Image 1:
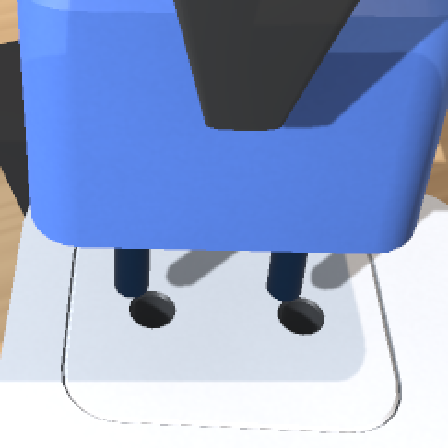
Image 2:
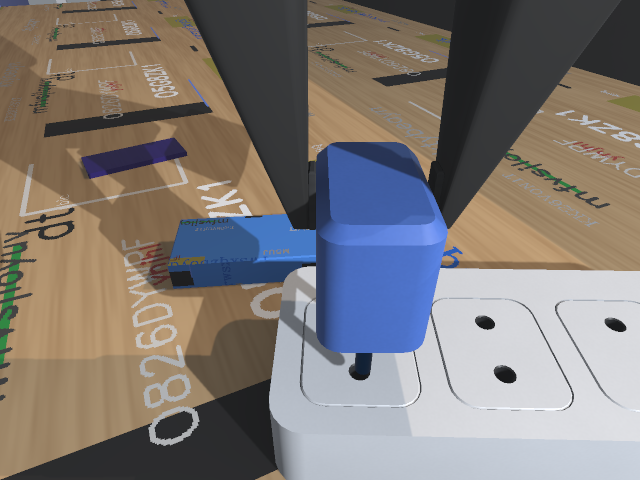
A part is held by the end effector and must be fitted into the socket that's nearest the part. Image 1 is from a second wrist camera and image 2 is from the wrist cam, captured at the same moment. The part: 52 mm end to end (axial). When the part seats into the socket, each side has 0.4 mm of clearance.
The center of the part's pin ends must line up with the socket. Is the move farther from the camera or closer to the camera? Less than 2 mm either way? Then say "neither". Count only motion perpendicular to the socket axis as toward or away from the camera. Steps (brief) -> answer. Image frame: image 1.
Image 1: lower end at (207,288), socket at (226,312)
Image 2: lower end at (359,340), socket at (357,344)
Let g be the gap along the axis, d the offset away from image 1's camera, and s the offset to the right in image 1
s ≈ -2.7 mm
In image 1 it looks 2.5 mm out along the axis: 0.63 g + 0.77 d + 0.01 s = 2.5
In image 2 it looks 0.5 mm across the axis (right is positive): -1.0 d = 0.5
Solving: g = 4.6 mm, d = -0.5 mm
Answer: neither
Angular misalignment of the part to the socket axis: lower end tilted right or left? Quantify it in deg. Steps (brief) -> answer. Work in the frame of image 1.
Lower end at (207,288)
20 mm back along its center line: (217,171)
If it were straight, that would be at (217,171)
The difference has a component of 0.0 px left
At about 8.89 px/mm, that's 0.0 / 8.89 = 0.0 mm
Its rear end leans asin(0.0 / 20) = 0° that way
Answer: 0°
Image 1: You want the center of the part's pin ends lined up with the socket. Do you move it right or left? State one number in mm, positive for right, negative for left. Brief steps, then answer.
Lower end at (207,288), socket at (226,312)
Gap along the axis ≈ 4.7 mm
Pushed straight in, it lands at (205,312)
Its miss has a component of 21.1 px left
Scale that way ≈ 7.87 px/mm
Offset = 21.1 / 7.87 = 2.7 mm
Answer: 2.7
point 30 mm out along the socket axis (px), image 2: (364,266)
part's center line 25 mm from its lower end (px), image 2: (365,274)
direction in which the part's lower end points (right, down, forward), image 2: [0.00, 0.81, 0.59]
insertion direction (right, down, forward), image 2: [0.00, 0.81, 0.59]
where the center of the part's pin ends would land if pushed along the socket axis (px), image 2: (358,351)
